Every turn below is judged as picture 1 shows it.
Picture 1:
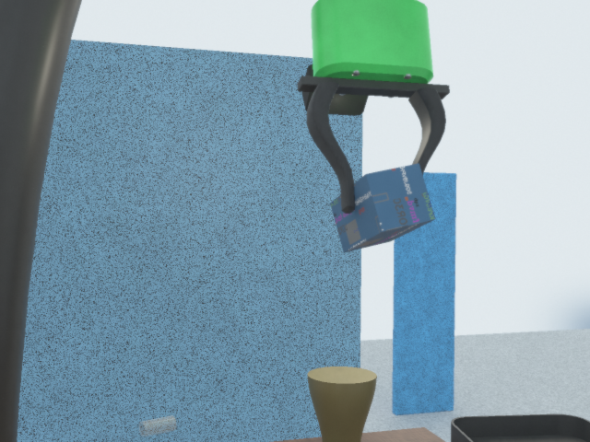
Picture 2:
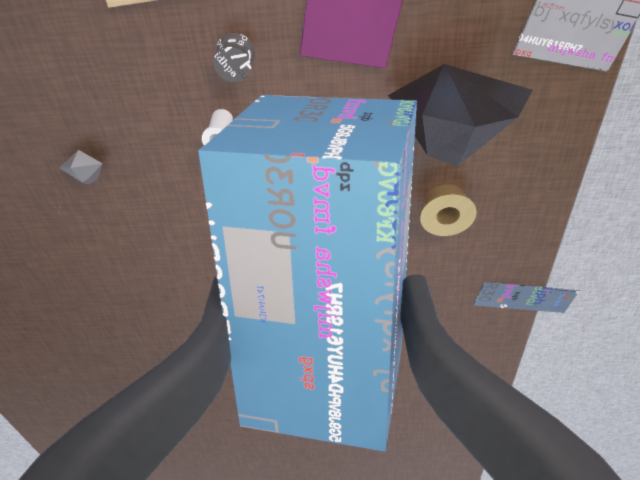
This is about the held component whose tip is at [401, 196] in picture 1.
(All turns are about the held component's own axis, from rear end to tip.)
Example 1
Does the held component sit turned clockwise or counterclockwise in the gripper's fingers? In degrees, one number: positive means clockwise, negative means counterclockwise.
-13
